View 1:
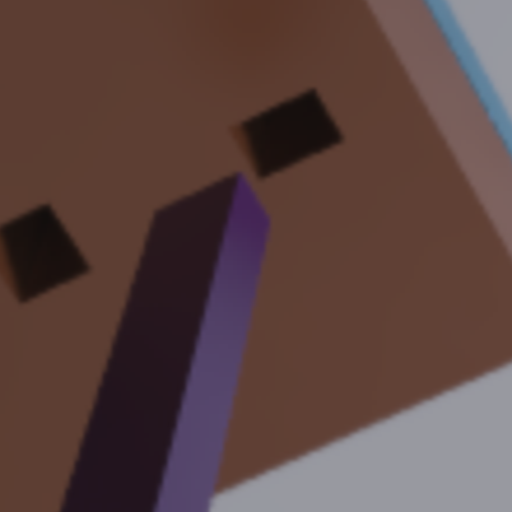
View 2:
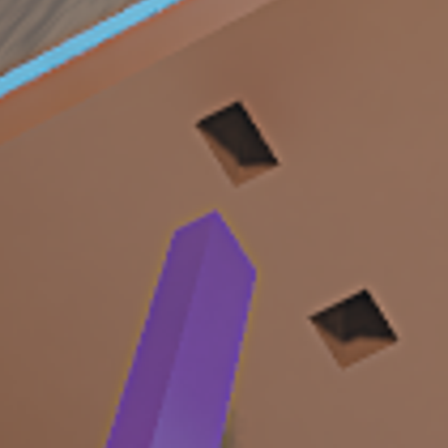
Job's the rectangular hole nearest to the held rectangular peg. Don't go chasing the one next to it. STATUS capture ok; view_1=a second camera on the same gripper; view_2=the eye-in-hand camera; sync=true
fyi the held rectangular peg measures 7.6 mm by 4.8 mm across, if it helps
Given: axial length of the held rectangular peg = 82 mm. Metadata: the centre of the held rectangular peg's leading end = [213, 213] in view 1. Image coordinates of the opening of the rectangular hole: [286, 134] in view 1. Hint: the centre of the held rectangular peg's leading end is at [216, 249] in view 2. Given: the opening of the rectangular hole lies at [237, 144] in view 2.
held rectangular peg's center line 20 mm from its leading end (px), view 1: [181, 333]
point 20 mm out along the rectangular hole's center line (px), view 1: [270, 240]
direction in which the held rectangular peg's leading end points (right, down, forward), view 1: [-0.03, -0.43, 0.90]
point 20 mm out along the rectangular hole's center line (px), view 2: [220, 218]
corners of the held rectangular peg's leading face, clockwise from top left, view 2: [174, 229], [217, 207], [257, 270], [215, 290]
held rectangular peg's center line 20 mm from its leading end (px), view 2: [191, 345]
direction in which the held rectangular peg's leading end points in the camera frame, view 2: [-0.03, -0.43, 0.90]
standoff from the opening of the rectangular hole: 17 mm
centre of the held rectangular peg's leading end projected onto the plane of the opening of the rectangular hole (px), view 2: [231, 184]
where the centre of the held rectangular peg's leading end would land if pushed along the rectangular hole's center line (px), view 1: [231, 124]
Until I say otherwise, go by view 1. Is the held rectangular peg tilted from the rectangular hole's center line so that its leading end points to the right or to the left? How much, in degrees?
1° right
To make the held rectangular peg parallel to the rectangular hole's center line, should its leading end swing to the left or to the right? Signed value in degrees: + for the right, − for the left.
-1
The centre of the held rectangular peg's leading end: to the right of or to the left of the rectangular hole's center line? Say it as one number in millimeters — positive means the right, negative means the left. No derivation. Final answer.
-5
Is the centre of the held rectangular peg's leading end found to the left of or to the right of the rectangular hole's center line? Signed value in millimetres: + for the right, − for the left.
-5
